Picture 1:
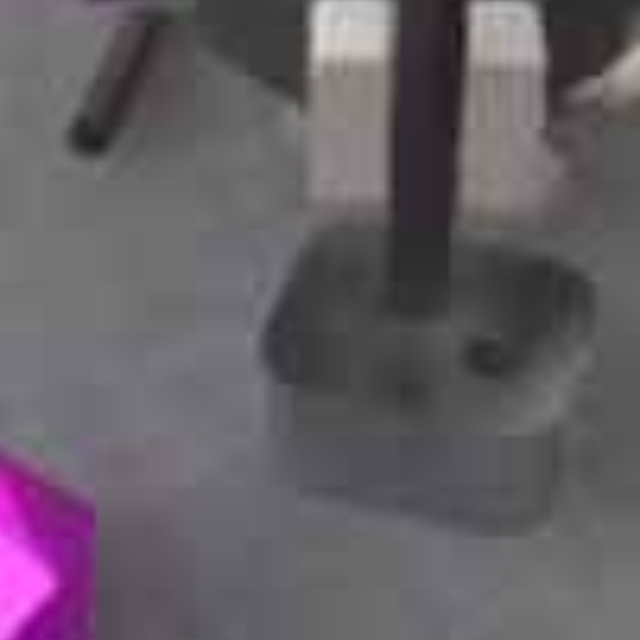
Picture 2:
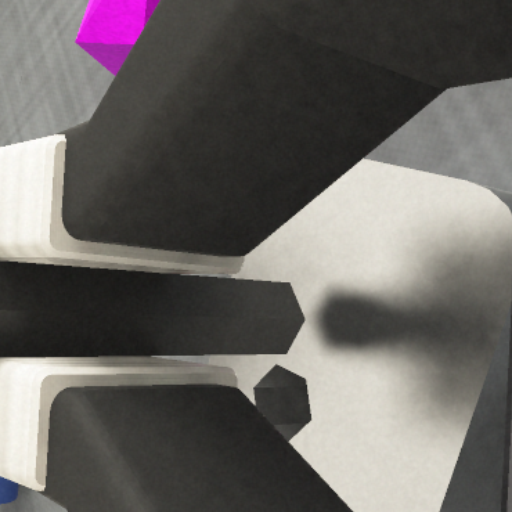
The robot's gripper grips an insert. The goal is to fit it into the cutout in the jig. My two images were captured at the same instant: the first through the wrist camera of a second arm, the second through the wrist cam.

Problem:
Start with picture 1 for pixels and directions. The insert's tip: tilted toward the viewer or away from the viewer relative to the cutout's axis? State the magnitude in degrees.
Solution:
Toward, 2 degrees
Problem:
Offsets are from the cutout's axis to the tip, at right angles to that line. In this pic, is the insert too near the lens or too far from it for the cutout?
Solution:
Too far
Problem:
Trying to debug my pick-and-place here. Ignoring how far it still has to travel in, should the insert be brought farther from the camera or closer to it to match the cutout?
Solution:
Closer
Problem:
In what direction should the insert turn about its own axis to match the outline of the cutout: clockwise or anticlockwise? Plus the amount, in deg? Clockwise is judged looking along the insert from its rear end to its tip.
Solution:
Clockwise, 16 degrees
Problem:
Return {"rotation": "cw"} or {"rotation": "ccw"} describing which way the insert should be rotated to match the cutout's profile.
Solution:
{"rotation": "cw"}
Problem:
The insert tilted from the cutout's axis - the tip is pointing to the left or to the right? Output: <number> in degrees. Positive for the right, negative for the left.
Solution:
-1
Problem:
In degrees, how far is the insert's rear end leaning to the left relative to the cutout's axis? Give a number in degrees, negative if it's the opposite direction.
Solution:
-1
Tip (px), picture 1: (414, 300)
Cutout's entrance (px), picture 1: (491, 356)
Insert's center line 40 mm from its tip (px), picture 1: (430, 53)
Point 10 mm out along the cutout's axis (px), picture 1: (496, 304)
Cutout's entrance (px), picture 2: (281, 403)
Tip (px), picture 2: (271, 317)
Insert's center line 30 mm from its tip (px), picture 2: (72, 310)
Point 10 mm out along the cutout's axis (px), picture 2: (226, 405)
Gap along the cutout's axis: 6.9 mm
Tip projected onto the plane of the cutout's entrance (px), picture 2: (308, 319)
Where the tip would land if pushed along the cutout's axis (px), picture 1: (412, 336)
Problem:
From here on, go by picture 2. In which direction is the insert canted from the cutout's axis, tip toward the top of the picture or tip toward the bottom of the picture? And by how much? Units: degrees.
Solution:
Up, 1 degree
